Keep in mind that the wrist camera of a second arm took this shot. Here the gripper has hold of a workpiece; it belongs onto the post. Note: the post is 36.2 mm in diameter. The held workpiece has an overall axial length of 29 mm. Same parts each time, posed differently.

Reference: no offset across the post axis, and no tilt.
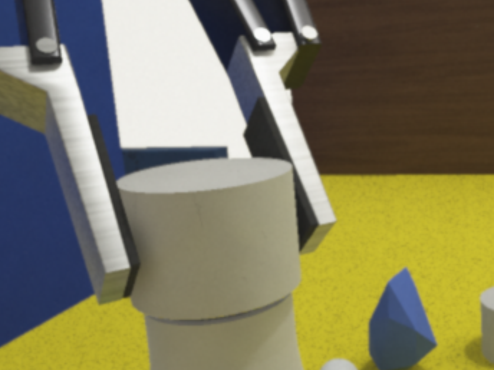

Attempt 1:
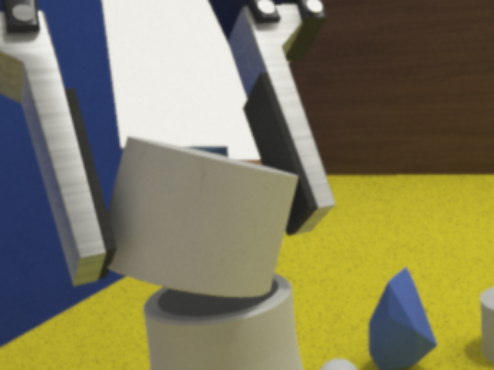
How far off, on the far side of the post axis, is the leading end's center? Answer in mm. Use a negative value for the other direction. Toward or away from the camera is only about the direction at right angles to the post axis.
-2.5
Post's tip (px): (219, 292)
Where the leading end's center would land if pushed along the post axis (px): (189, 300)

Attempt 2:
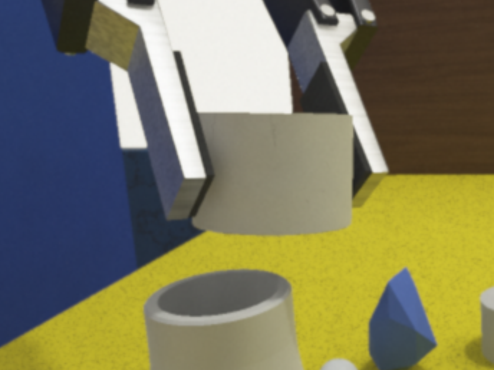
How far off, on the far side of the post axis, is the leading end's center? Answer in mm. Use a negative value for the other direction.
9.6
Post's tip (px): (219, 292)
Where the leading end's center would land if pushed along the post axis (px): (277, 272)
